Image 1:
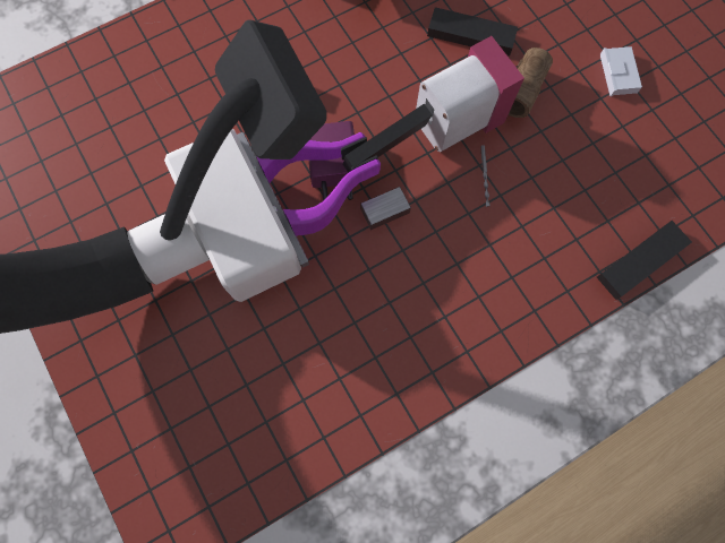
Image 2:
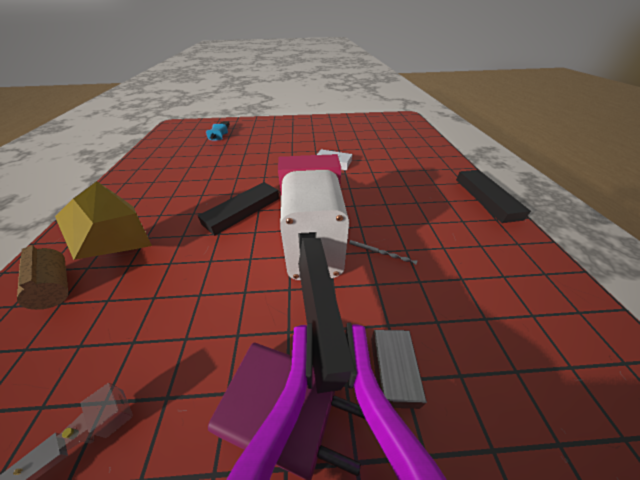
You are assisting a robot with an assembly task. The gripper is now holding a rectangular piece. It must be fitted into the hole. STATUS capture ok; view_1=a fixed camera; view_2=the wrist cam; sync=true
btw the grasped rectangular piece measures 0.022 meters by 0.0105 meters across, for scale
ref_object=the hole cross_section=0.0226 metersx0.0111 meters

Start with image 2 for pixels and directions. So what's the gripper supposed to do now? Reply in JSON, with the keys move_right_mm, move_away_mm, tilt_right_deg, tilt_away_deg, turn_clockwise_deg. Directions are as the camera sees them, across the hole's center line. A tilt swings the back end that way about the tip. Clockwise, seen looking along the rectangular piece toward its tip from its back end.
{"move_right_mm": -0.2, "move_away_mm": -1.4, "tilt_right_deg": -5, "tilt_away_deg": 0, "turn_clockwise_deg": -11}
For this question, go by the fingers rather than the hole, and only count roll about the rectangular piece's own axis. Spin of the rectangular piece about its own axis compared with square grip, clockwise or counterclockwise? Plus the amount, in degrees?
11° clockwise
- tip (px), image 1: [425, 114]
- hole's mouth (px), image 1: [428, 111]
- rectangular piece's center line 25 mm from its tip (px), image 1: [398, 132]
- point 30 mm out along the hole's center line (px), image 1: [395, 130]
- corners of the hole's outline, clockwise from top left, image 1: [426, 97], [434, 109], [431, 124], [423, 113]
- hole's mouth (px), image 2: [308, 246]
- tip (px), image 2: [309, 251]
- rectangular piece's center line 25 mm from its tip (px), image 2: [315, 285]
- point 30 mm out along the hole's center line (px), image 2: [311, 287]
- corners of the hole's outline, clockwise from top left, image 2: [297, 232], [317, 231], [317, 257], [300, 259]
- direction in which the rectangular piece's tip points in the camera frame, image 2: [-0.17, -0.68, 0.71]
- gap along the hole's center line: 3 mm
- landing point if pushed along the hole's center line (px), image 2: [308, 247]
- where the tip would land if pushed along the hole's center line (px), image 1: [428, 112]
